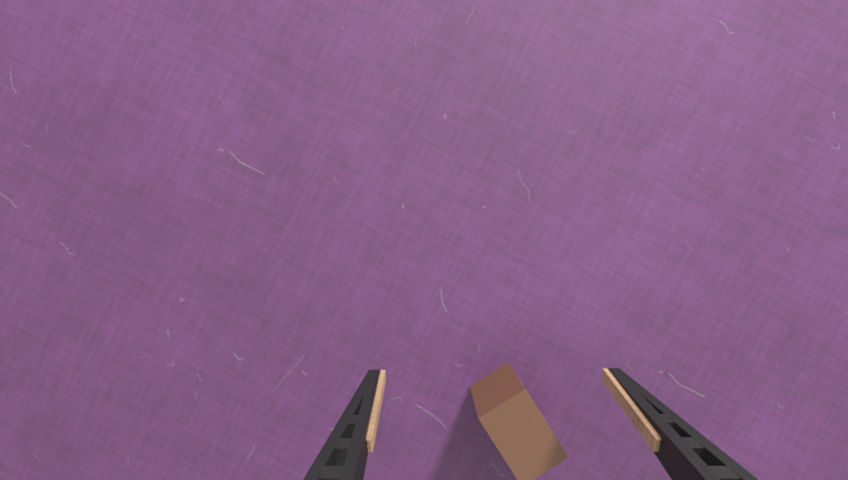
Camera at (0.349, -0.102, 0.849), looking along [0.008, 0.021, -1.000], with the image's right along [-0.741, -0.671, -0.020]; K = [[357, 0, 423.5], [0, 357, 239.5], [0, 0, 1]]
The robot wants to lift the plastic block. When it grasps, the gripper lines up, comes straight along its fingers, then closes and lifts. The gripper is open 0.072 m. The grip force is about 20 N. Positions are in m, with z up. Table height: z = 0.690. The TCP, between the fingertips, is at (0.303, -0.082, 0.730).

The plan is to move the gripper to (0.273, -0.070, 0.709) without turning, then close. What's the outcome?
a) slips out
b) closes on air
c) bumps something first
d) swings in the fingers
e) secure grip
e

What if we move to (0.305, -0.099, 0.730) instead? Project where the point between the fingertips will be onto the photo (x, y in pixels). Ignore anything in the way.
(522, 332)
